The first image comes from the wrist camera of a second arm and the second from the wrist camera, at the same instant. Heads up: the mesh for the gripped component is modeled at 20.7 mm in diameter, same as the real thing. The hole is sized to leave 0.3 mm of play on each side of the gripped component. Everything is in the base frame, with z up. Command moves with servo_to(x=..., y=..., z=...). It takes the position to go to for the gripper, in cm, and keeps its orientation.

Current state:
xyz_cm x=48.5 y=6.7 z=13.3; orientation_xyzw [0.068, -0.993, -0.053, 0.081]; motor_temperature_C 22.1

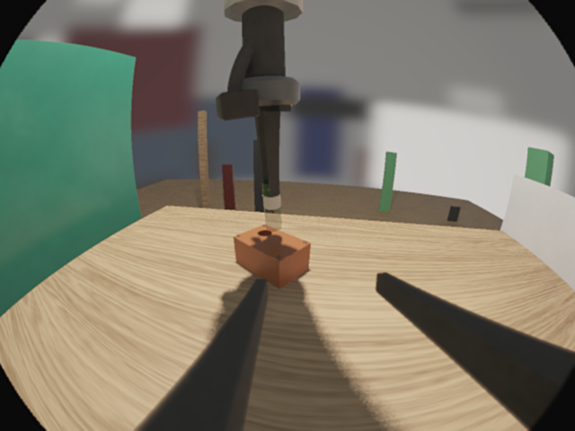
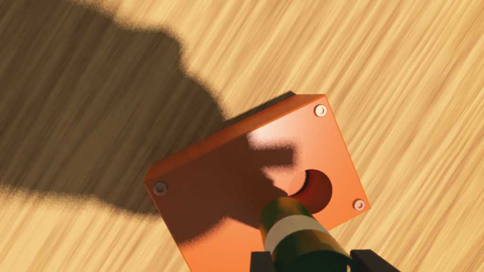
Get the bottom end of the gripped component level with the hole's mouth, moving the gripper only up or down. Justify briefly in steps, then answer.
Now at x=48.5 y=6.7 z=13.3
Move by x=0.0 y=0.0 z=-1.4
x: 48.5 + 0.0 = 48.5
y: 6.7 + 0.0 = 6.7
z: 13.3 - 1.4 = 11.9
Final answer: servo_to(x=48.5, y=6.7, z=11.9)

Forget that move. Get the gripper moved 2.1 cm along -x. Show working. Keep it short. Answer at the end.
Now at x=48.5 y=6.7 z=13.3
Move by x=-2.1 y=0.0 z=0.0
x: 48.5 - 2.1 = 46.4
y: 6.7 + 0.0 = 6.7
z: 13.3 + 0.0 = 13.3
Final answer: servo_to(x=46.4, y=6.7, z=13.3)
